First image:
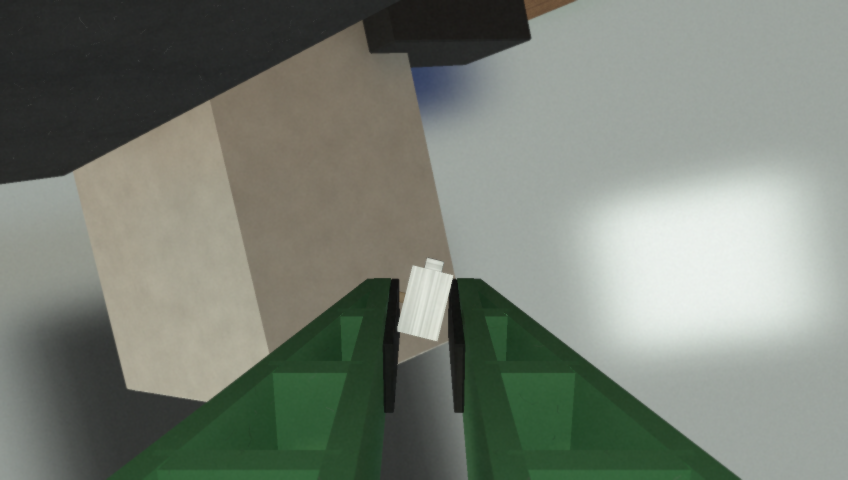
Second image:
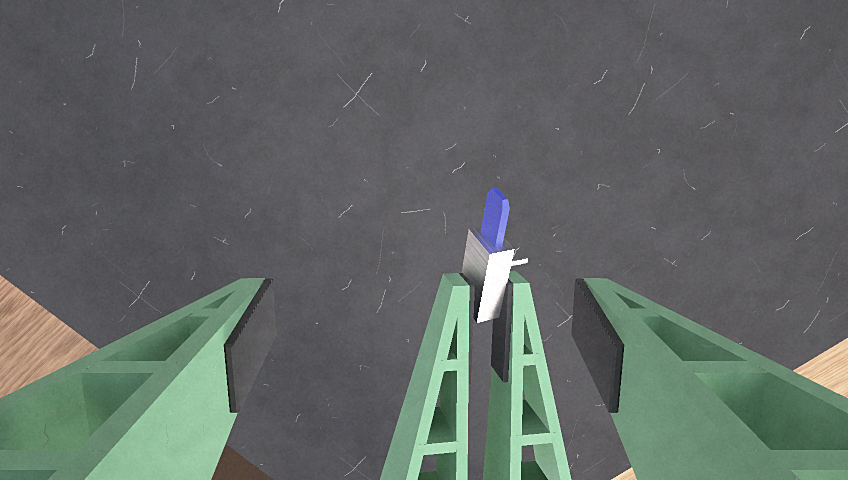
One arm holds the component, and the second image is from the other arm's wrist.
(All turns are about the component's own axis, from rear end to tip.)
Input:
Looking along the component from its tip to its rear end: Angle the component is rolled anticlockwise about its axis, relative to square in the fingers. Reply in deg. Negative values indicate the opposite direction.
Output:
14

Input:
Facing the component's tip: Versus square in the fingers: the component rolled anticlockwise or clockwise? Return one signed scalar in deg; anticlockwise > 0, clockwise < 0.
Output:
14
